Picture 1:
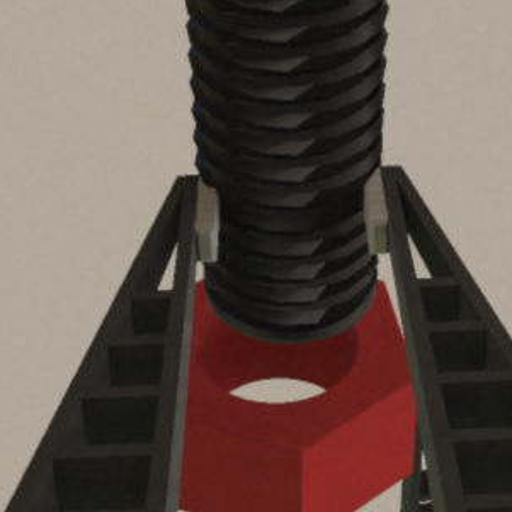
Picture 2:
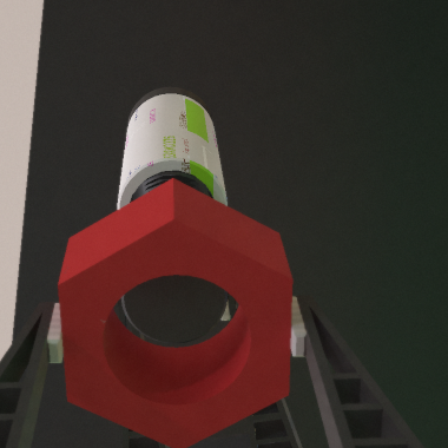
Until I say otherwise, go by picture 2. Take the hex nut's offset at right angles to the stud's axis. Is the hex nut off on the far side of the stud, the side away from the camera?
No
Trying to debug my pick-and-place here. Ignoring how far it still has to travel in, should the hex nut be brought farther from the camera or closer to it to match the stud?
Farther
